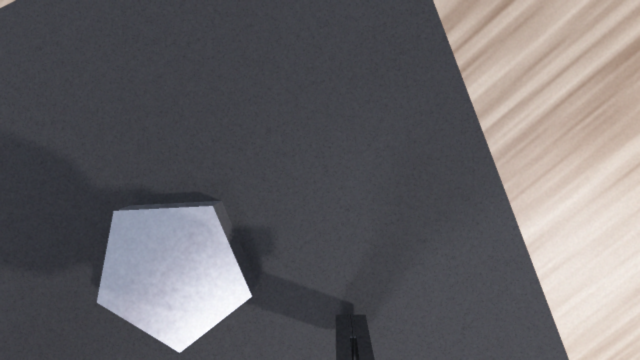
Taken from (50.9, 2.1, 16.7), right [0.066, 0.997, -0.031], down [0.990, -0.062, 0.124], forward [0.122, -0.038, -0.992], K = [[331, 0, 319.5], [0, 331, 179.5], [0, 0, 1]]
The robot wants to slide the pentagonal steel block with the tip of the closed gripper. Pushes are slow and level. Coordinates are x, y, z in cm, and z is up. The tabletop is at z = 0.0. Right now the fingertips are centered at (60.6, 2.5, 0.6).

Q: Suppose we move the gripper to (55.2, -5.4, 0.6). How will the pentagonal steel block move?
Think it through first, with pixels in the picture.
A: The push goes from (350, 327) to (187, 233).
In the picture, it goes mostly left.
The center of mass is at (176, 269).
The push's line passes above the center of mass.
Pushing left, above the center of mass, turns it counterclockwise.
Answer: It slides, and turns counterclockwise by about 25° (seen from above).
